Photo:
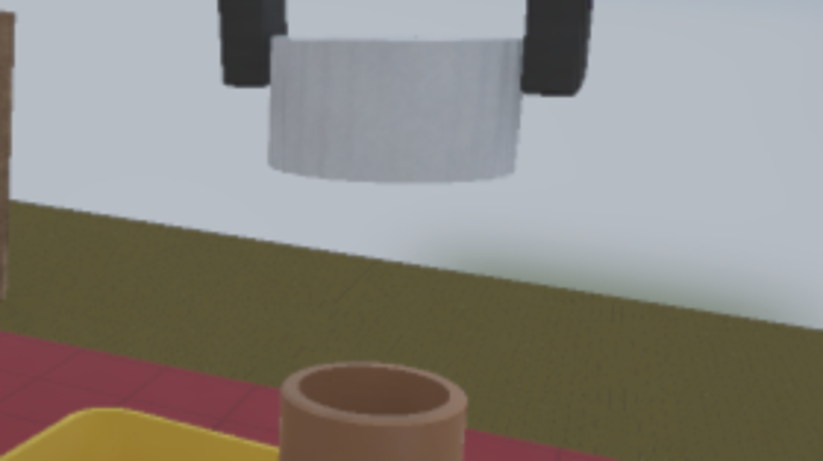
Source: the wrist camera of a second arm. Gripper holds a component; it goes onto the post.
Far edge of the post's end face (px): [374, 362]
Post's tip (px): [373, 389]
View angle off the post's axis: 71°
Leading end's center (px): [388, 166]
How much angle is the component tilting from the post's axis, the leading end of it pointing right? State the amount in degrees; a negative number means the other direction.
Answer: 0
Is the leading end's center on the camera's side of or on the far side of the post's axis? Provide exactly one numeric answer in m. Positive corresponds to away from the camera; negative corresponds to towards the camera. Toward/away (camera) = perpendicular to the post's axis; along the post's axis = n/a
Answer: 0.000
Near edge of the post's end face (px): [371, 419]
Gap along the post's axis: 0.027 m
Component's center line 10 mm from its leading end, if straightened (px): [394, 76]
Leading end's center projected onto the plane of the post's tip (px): [374, 388]
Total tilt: 0°
